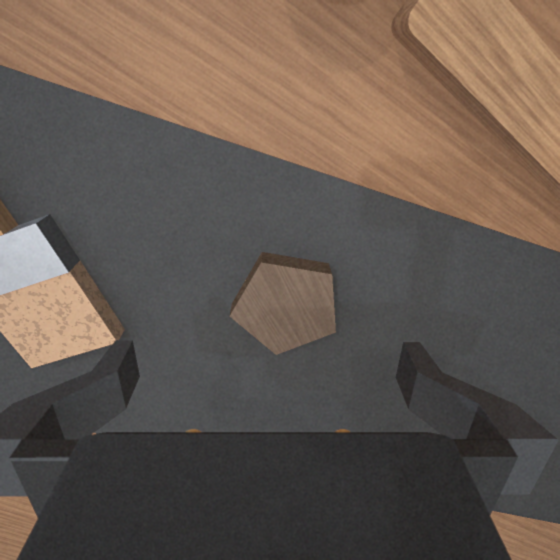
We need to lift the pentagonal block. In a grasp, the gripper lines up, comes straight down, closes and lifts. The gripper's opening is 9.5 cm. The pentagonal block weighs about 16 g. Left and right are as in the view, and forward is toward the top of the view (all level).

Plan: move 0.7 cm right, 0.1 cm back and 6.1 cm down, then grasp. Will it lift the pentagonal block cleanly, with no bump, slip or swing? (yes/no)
yes

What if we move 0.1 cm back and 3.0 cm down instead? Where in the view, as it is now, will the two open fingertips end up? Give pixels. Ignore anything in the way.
(158, 315) and (379, 317)

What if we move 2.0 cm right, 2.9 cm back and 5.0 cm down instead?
(215, 338) and (400, 340)

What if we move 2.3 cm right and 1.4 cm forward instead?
(196, 327) and (470, 328)

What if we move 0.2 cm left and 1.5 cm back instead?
(139, 390) and (389, 390)

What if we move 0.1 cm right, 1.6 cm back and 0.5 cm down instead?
(150, 382) and (392, 383)
